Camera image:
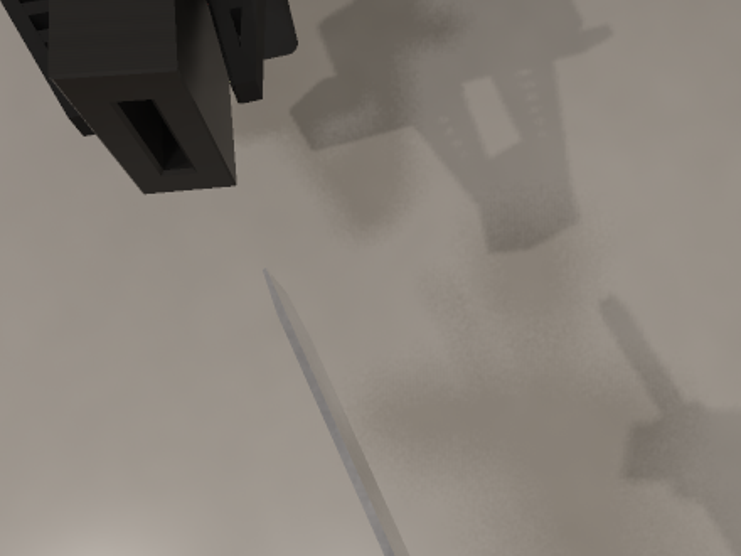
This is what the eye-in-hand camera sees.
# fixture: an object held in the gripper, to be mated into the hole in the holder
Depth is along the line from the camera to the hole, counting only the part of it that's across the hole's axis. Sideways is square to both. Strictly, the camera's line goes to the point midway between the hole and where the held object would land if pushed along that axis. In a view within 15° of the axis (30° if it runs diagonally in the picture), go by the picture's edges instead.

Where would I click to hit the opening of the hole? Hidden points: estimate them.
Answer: x=157, y=141

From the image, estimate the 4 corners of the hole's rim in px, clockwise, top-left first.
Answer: x=116, y=105, x=150, y=102, x=192, y=171, x=163, y=173

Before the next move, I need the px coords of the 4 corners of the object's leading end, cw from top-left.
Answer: x=262, y=269, x=266, y=267, x=286, y=292, x=282, y=293

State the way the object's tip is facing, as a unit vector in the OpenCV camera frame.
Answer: [-0.44, -0.87, 0.21]

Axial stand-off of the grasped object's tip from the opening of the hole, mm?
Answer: 29 mm

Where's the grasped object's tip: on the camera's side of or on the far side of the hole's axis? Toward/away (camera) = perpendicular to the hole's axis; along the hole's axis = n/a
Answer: Camera's side

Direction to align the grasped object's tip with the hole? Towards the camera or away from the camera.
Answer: Away

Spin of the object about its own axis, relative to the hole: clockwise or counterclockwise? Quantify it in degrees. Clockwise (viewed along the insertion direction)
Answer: Counterclockwise, 6°

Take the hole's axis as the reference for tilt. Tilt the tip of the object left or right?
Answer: Right

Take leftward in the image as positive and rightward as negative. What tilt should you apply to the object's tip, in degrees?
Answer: -16°
